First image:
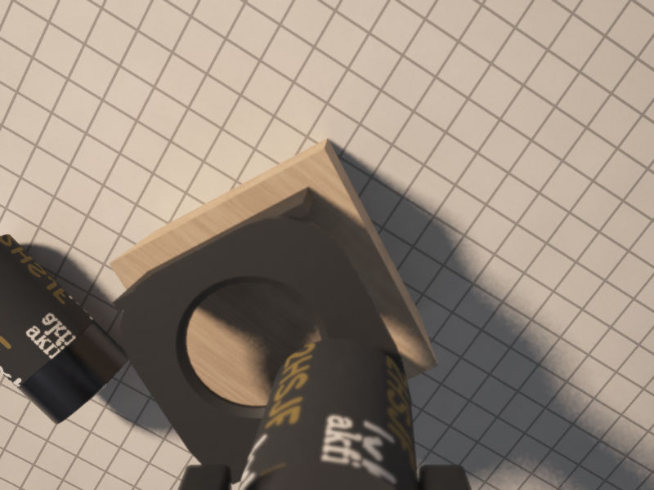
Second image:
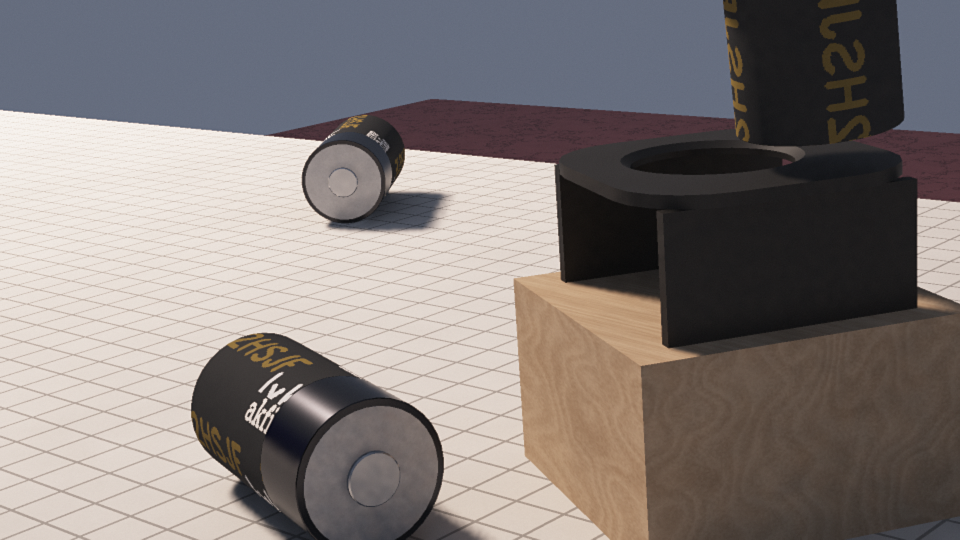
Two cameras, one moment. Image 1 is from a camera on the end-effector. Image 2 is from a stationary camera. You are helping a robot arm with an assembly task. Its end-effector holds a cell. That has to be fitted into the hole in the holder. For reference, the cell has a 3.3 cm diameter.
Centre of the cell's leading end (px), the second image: (819, 126)
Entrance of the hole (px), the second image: (711, 156)
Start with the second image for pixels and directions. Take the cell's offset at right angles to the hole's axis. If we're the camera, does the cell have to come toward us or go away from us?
away from us
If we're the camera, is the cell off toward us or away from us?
toward us
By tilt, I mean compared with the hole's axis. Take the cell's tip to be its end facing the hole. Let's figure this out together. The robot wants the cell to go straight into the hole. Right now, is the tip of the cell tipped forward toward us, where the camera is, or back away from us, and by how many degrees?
Back away from us, 3 degrees.
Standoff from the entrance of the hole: 7.1 mm
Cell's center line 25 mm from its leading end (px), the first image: (332, 471)
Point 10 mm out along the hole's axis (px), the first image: (245, 368)
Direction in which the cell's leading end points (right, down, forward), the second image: [0.14, 0.95, 0.28]
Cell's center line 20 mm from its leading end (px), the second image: (811, 27)
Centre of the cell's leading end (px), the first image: (340, 400)
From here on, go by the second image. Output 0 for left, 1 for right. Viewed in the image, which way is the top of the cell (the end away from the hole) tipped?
0
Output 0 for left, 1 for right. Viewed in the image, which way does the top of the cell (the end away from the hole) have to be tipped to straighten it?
1
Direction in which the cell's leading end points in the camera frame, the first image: [0.09, -0.30, 0.95]
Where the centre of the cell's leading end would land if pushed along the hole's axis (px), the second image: (820, 161)
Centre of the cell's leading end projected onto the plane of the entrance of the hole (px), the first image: (340, 385)
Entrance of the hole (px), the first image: (252, 349)
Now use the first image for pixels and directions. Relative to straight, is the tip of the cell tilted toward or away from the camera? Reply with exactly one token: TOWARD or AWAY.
TOWARD
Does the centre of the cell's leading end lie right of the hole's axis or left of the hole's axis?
Right
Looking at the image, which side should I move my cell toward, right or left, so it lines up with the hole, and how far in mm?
Left, 23.2 mm
